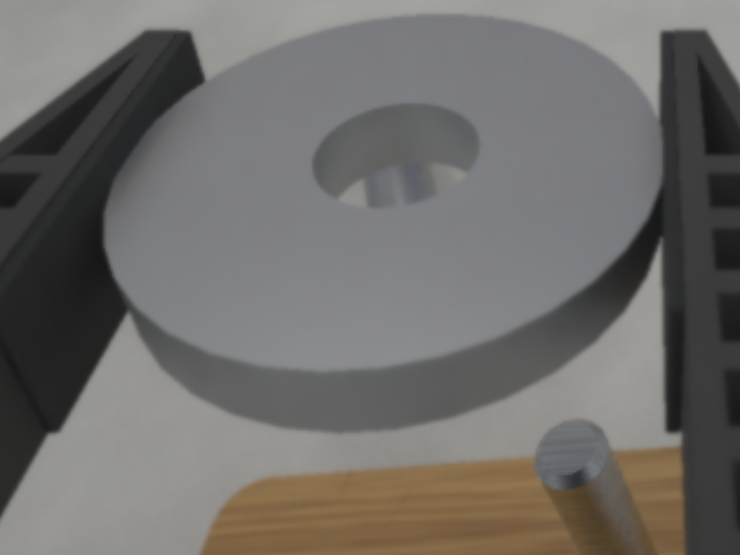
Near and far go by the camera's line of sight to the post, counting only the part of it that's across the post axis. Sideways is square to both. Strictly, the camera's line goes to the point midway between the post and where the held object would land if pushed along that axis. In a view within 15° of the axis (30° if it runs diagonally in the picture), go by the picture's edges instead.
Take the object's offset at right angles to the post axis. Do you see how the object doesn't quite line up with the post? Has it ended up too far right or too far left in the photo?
It's ended up too far left.

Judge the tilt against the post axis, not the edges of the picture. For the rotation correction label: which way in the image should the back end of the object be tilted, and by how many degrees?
Left, 12.9°

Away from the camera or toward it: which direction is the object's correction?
Away from the camera.

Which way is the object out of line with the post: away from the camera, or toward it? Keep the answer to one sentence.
It is out of line toward the camera.
